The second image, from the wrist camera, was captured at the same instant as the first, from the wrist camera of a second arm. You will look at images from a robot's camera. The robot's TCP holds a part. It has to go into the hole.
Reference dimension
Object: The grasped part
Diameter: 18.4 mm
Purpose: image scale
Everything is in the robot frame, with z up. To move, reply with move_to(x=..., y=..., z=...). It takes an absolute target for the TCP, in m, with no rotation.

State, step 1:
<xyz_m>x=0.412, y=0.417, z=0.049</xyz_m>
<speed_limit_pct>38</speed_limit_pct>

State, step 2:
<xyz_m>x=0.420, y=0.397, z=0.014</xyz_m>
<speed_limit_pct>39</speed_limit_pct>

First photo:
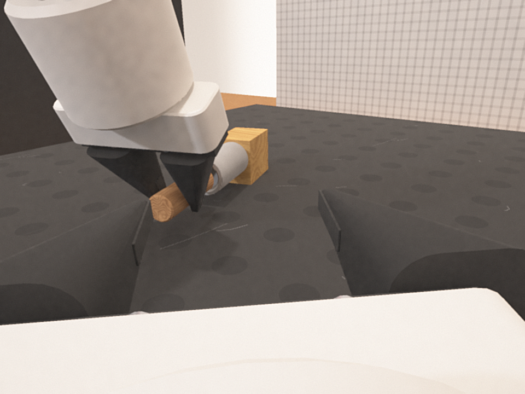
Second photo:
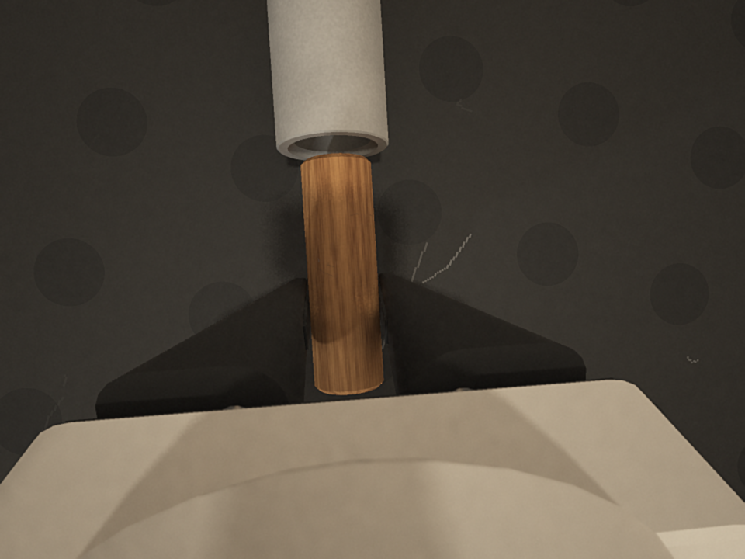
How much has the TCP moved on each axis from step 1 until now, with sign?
x=0.008, y=-0.020, z=-0.035
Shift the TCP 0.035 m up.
move_to(x=0.420, y=0.397, z=0.049)
